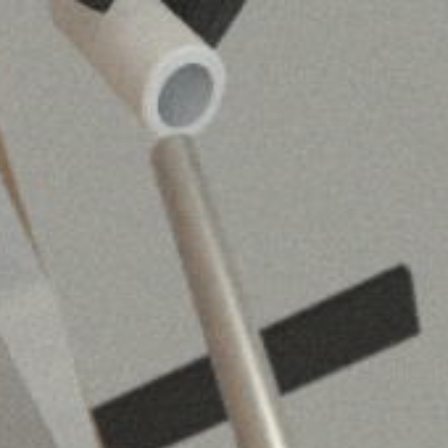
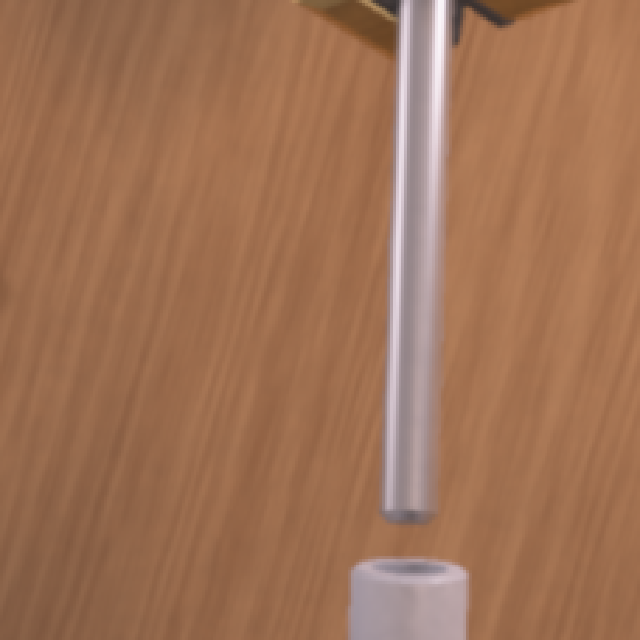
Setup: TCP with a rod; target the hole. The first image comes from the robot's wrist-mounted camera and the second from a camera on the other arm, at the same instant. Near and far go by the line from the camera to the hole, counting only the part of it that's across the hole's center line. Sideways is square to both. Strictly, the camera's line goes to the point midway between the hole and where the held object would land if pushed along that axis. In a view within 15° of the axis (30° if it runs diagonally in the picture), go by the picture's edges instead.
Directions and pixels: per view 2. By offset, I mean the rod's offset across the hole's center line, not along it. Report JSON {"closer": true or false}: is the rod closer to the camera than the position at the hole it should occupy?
{"closer": false}
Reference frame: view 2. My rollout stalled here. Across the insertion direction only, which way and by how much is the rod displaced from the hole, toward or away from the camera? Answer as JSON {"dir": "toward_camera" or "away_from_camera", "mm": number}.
{"dir": "away_from_camera", "mm": 4.0}
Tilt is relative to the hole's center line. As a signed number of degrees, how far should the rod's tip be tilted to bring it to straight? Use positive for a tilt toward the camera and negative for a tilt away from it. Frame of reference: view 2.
-16°
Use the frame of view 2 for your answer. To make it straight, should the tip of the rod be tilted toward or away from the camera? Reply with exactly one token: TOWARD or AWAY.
AWAY
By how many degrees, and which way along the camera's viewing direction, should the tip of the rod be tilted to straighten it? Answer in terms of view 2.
16° away from the camera
